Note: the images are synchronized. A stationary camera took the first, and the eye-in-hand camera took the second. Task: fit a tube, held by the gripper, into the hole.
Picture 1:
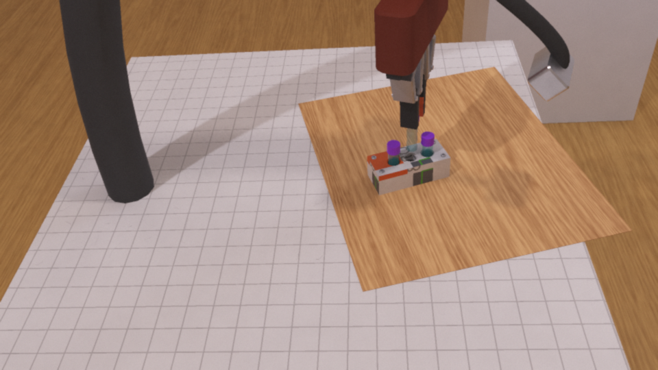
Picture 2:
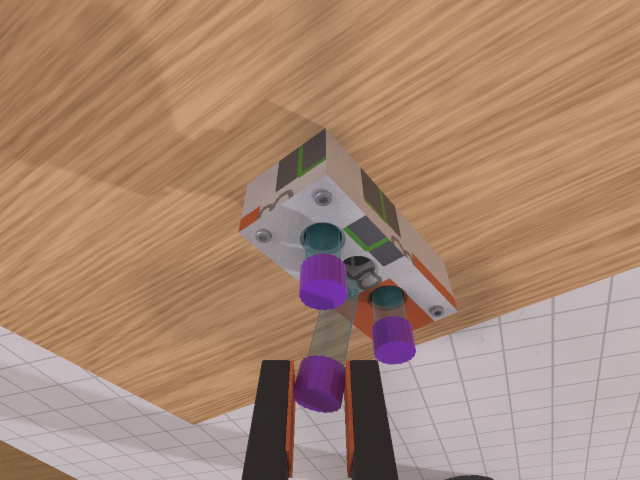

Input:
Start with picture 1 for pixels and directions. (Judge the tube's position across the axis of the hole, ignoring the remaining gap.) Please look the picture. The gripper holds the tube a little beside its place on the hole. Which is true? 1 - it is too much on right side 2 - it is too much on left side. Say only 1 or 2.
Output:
1
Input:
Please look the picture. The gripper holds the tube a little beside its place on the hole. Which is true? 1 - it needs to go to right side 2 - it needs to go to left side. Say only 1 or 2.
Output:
2
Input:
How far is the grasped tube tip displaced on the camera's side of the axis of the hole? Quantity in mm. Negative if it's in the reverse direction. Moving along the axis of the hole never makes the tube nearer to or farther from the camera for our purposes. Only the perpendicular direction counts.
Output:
-4.6
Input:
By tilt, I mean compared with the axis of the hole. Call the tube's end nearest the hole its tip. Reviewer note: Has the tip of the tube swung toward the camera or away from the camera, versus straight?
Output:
The tip has swung 13° toward the camera.
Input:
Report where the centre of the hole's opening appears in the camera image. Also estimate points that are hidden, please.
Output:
[410, 157]
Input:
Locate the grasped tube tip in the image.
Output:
[411, 149]
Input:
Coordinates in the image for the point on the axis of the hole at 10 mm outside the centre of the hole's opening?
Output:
[410, 149]
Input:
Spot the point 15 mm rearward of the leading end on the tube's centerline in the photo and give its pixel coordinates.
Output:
[412, 136]
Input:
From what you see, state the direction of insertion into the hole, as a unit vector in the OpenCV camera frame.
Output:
[0.07, 0.75, 0.66]
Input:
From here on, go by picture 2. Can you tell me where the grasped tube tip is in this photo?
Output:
[343, 284]
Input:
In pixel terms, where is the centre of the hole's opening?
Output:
[357, 270]
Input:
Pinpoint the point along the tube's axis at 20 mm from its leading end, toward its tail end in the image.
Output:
[331, 337]
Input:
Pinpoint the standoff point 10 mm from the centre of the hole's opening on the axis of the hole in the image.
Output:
[359, 294]
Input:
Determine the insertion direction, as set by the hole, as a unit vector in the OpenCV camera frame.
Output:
[0.00, -0.68, 0.73]
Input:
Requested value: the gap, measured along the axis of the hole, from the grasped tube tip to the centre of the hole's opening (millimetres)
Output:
5.8
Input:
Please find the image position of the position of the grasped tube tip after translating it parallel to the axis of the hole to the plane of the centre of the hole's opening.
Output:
[342, 271]
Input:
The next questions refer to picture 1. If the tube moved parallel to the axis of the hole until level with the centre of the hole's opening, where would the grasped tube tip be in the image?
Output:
[411, 154]
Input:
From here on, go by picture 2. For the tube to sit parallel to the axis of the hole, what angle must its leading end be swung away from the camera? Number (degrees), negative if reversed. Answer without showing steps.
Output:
1
